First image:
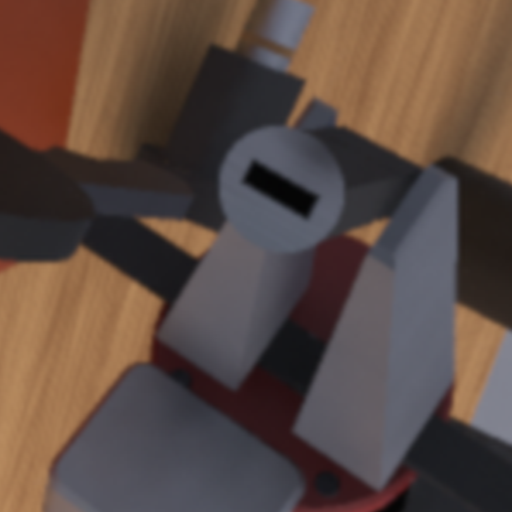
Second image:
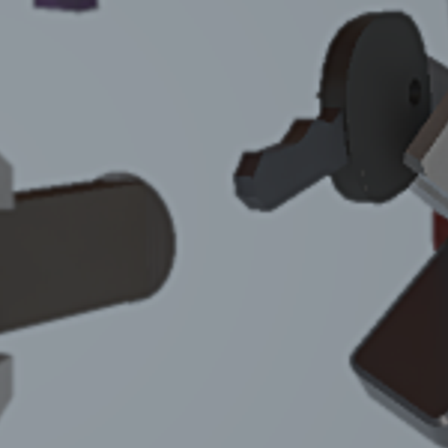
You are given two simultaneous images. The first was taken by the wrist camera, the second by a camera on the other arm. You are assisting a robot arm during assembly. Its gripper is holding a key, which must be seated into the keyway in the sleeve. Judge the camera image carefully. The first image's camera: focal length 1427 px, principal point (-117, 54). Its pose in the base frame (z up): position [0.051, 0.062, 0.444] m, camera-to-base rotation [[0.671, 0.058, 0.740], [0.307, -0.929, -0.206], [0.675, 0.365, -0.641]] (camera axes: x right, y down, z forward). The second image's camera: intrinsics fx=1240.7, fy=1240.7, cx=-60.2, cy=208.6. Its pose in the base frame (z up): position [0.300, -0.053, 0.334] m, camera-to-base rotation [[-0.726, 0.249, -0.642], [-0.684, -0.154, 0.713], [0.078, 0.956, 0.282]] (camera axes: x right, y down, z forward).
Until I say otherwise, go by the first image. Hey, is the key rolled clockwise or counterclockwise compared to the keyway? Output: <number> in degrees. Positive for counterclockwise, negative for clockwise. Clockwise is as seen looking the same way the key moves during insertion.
0.4
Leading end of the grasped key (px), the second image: (244, 186)
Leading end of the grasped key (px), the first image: (173, 189)
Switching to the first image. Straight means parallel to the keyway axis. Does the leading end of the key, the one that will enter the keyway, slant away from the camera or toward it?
toward
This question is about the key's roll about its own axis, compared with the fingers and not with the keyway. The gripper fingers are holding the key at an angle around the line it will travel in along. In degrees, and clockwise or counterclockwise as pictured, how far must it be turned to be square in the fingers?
27.4 degrees, counterclockwise
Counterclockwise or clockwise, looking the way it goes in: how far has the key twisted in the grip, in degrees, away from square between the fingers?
clockwise, 27.4 degrees
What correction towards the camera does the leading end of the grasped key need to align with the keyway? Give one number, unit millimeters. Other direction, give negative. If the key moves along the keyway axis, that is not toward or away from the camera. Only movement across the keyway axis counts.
2.5
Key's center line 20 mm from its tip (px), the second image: (323, 139)
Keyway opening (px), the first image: (280, 189)
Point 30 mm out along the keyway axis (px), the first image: (174, 212)
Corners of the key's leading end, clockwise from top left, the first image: (170, 171), (188, 183), (176, 208), (158, 195)
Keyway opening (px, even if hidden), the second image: (121, 237)
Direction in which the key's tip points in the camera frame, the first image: [0.70, 0.13, 0.71]
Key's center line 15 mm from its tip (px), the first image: (84, 179)
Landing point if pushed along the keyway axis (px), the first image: (254, 174)
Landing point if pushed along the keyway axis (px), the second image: (120, 207)
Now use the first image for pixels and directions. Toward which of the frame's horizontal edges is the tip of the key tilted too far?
Toward the bottom edge
